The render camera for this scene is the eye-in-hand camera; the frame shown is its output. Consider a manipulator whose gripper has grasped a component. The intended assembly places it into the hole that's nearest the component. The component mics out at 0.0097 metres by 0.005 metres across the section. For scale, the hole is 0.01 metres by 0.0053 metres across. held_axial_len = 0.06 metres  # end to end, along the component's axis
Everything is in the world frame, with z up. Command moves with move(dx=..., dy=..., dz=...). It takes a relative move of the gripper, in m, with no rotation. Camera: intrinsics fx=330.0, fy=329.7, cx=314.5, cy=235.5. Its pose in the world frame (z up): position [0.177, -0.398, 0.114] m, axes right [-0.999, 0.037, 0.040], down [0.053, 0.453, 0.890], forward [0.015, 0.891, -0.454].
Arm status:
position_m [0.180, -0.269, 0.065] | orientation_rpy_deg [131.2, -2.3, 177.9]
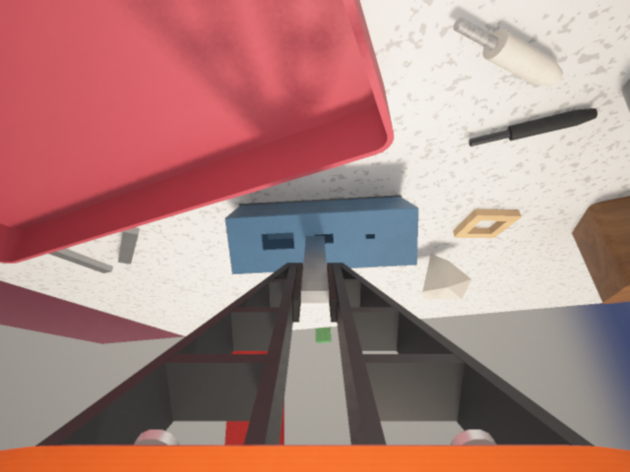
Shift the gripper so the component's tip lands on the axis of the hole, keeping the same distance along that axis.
move(dx=-0.005, dy=0.000, dz=0.000)
